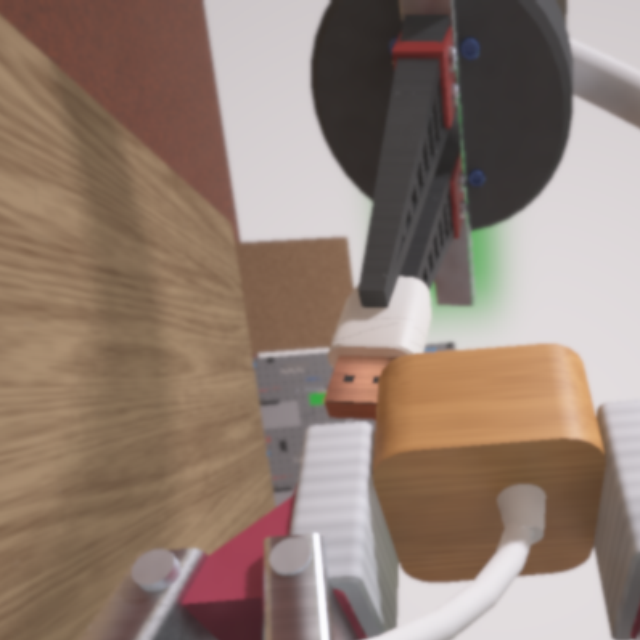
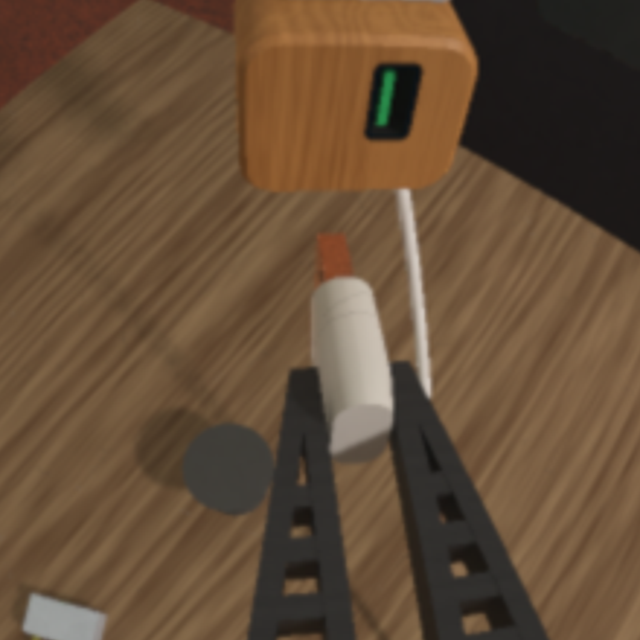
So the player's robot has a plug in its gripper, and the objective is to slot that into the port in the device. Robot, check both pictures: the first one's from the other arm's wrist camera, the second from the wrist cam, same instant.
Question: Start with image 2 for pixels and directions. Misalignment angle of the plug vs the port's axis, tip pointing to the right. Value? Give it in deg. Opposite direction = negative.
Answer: -3

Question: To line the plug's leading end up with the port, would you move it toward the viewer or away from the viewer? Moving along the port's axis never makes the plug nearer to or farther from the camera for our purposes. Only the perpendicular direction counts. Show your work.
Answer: Image 2: tip at (329, 260), port at (392, 103)
Image 1: tip at (359, 411), port at (509, 401)
Let g be the gap along the axis, d the offset away from image 2's camera, and s the offset to the right in image 2
s ≈ -14.4 mm
In image 2 it looks 21.6 mm out along the axis: 0.65 g + 0.76 d + 0.08 s = 21.6
In image 1 it looks -26.2 mm across the axis (right is positive): -0.95 d + 0.31 s = -26.2
Solving: g = 8.3 mm, d = 22.9 mm
Final answer: Toward

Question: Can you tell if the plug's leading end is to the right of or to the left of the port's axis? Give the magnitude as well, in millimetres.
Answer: Left, 14.4 mm

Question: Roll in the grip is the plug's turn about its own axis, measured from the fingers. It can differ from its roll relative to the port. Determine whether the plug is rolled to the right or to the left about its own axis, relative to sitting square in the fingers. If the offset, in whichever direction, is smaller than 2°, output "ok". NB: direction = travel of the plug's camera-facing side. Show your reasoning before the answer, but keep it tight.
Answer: Across its tip, its midline runs from (315, 261) to (342, 260)
Square in the fingers, that would run from (315, 261) to (342, 260)
So it's rolled about 0°
Final answer: ok

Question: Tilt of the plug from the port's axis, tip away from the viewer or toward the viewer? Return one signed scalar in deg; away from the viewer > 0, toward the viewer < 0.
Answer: 8

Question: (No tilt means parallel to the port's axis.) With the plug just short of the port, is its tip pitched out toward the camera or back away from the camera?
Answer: Back away from the camera

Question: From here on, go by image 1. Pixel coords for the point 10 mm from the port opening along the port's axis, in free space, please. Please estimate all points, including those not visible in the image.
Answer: (504, 358)

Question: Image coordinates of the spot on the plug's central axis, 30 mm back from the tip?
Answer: (390, 303)

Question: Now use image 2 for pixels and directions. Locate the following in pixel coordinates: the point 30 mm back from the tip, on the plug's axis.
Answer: (357, 414)

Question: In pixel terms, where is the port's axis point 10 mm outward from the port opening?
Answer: (406, 149)

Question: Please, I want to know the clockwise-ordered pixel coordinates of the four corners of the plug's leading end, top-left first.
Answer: (316, 233), (345, 232), (340, 286), (313, 287)

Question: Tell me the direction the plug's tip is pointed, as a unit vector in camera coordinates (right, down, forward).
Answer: [-0.06, -0.74, 0.67]

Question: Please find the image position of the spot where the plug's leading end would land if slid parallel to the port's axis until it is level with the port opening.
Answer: (323, 221)

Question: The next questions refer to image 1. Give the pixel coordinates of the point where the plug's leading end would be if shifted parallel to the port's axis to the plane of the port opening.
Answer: (356, 448)
